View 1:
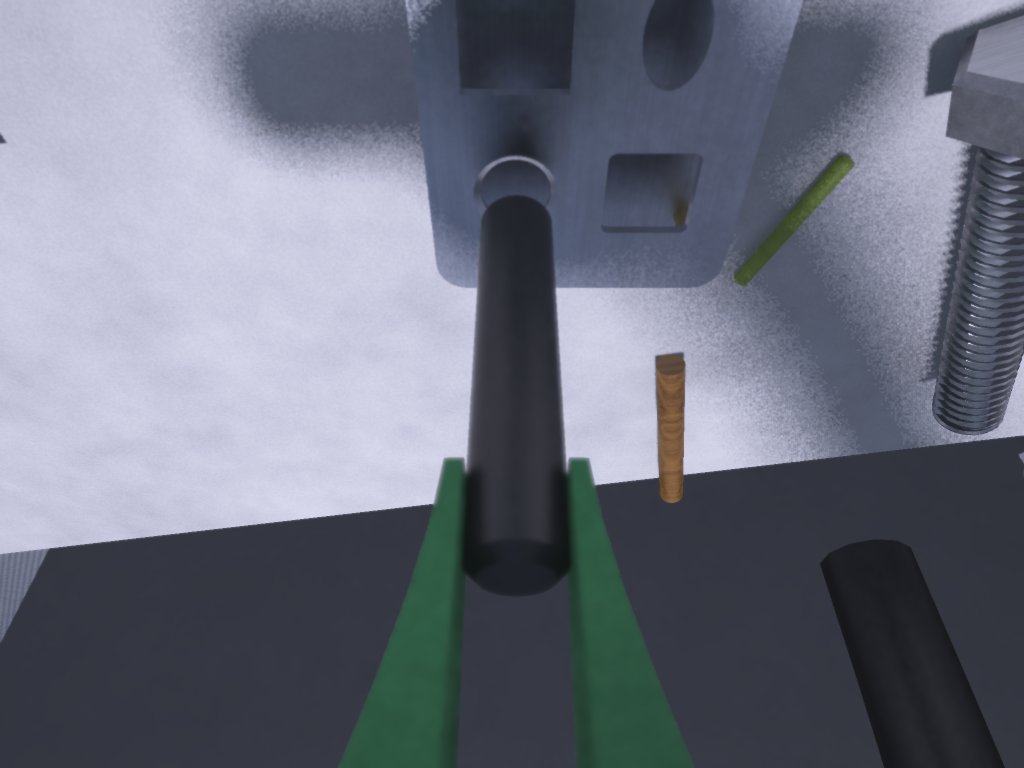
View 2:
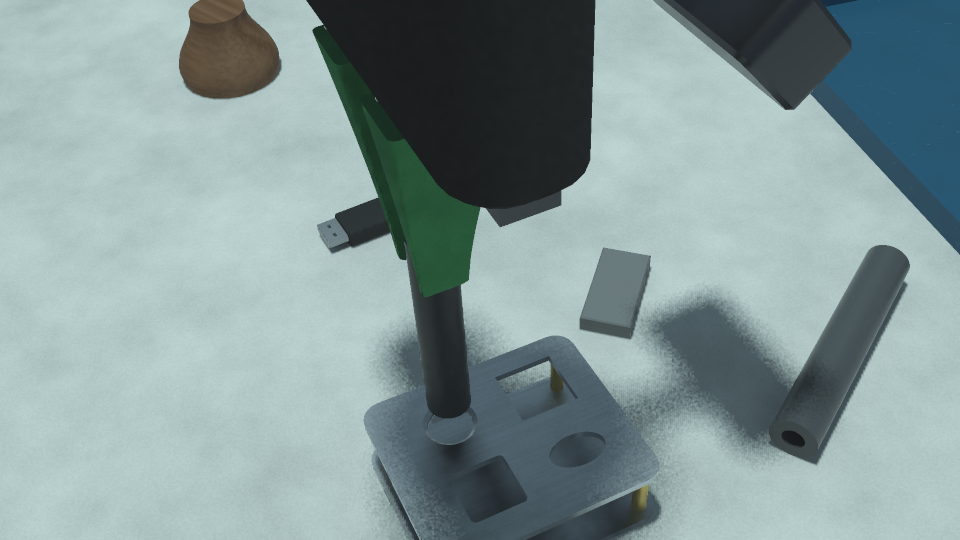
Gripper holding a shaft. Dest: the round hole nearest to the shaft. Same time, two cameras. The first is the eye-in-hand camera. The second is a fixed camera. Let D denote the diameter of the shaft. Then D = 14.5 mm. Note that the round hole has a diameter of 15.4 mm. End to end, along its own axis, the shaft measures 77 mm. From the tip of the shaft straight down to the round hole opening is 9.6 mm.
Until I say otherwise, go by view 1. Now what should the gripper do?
It's lined up and straight, so slide it straight in.

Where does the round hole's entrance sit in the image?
(515, 195)

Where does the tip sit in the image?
(516, 220)

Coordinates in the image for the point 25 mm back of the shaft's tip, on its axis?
(516, 302)

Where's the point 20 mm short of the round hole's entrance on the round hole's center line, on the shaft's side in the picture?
(515, 252)

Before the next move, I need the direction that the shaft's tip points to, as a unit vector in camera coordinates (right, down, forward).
[0.00, -0.76, 0.65]

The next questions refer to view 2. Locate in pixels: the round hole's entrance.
(450, 422)

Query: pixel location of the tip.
(449, 404)

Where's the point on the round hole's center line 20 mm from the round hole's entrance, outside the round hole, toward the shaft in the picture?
(446, 384)

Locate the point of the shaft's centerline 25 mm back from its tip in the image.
(443, 354)

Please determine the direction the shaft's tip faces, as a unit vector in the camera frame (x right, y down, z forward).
[0.05, 0.71, 0.70]

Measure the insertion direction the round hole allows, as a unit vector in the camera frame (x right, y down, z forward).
[0.04, 0.72, 0.70]

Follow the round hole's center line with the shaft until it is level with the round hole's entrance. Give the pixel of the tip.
(451, 422)

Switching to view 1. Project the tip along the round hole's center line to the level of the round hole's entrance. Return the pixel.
(516, 194)
